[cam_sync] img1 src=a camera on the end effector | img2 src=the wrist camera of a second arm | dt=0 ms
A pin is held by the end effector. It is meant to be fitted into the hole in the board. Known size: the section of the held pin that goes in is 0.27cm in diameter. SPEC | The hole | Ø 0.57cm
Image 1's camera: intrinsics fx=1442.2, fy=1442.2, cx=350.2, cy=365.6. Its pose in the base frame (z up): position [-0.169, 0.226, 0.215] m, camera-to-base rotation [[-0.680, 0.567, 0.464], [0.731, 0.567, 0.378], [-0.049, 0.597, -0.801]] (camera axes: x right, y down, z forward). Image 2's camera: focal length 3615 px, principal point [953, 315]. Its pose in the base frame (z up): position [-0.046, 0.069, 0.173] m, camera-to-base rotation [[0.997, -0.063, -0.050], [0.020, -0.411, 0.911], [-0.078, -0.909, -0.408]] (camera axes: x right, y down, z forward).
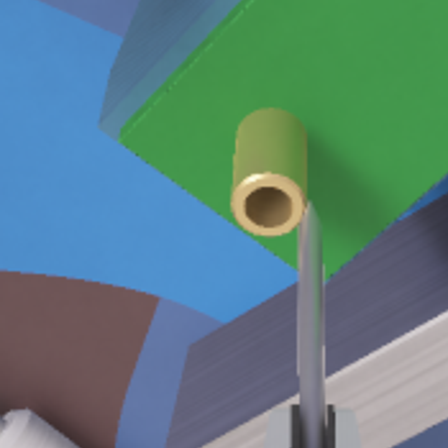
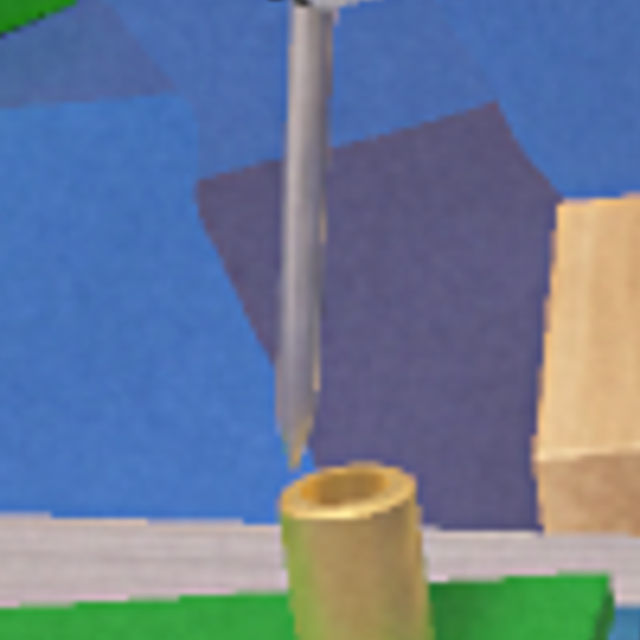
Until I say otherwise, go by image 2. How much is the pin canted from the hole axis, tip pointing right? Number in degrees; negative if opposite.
-10
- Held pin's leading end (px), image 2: [293, 471]
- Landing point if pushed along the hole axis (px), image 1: [310, 200]

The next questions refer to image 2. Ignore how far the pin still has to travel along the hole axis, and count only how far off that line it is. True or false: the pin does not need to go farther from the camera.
True
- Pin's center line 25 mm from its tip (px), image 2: [309, 83]
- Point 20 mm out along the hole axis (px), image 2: [302, 185]
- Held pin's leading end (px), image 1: [310, 201]
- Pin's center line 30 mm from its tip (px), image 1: [312, 415]

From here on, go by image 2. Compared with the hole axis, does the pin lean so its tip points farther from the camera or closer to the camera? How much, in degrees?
Closer, 6°

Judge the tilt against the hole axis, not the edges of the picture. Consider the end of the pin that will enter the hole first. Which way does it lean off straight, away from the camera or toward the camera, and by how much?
Toward the camera, 6°

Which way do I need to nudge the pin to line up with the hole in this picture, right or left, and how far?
Right, 3 mm
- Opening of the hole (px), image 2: [345, 487]
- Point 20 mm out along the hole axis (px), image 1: [263, 315]
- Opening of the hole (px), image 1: [268, 207]
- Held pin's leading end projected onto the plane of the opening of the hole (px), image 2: [293, 474]
